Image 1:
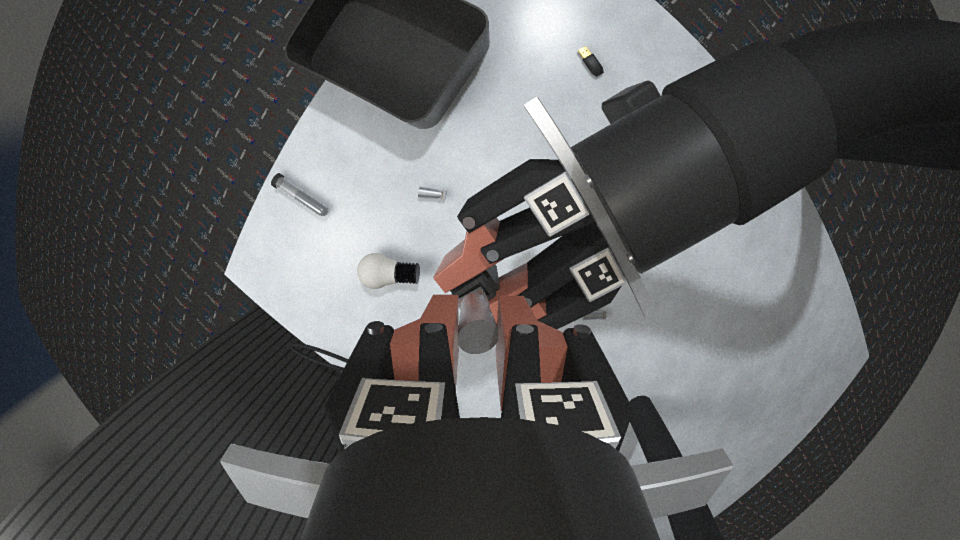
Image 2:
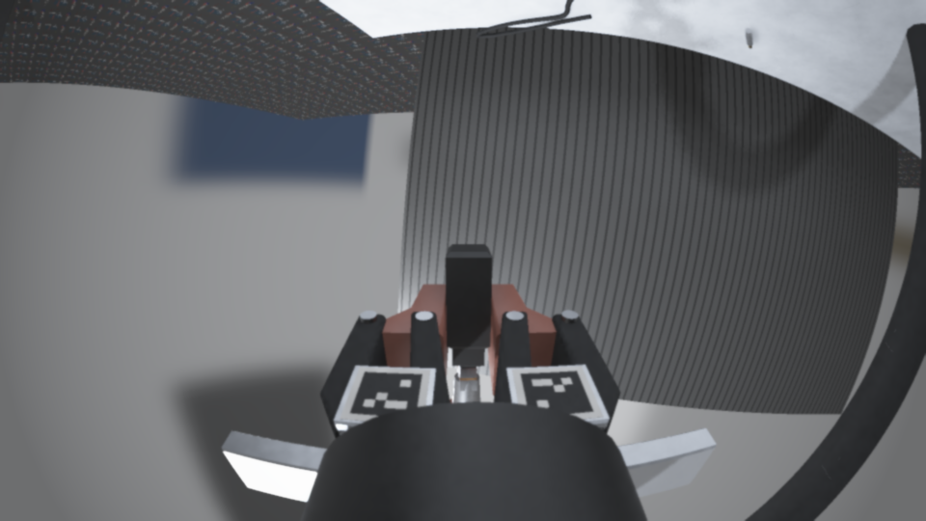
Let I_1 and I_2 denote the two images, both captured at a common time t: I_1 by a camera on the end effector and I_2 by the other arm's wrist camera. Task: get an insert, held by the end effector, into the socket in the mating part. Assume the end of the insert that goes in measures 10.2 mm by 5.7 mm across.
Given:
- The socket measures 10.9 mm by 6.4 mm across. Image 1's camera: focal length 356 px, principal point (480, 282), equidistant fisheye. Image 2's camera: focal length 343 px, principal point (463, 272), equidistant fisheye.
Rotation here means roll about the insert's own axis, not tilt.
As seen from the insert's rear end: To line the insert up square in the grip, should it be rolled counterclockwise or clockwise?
Clockwise
